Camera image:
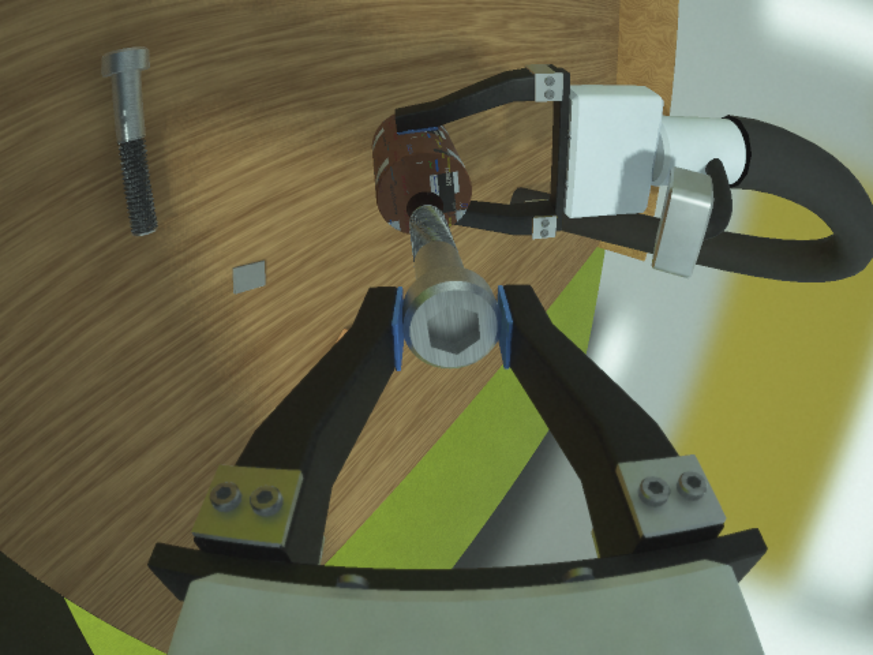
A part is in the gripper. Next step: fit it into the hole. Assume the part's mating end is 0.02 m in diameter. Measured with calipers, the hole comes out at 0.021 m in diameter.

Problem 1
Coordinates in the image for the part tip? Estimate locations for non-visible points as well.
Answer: (427, 221)
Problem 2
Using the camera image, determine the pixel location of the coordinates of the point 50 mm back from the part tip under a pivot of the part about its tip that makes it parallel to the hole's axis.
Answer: (441, 279)
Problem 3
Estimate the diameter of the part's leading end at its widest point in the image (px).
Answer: 33 px
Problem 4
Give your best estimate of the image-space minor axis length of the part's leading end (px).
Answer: 32 px
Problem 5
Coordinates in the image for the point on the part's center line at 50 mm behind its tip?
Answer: (434, 253)
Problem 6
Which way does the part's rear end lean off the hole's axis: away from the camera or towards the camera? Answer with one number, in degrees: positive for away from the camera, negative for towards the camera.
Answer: -16
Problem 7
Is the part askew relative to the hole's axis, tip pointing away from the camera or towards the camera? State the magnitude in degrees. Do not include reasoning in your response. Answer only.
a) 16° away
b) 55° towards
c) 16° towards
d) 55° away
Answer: a
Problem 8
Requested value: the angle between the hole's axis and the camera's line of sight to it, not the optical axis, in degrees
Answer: 31°
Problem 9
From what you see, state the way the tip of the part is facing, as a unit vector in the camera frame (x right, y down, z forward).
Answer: [-0.09, -0.49, 0.87]
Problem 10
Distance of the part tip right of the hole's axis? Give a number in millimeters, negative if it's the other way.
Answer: -1
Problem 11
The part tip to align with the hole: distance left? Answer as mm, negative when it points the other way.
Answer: -1
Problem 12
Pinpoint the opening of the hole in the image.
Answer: (425, 207)
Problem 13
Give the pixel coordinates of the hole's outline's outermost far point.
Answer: (429, 222)
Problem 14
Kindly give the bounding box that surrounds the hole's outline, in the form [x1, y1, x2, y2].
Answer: [406, 191, 443, 223]
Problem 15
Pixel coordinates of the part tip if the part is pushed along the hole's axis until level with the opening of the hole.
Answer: (424, 210)
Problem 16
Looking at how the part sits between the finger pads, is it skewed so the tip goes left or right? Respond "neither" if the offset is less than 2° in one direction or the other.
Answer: left
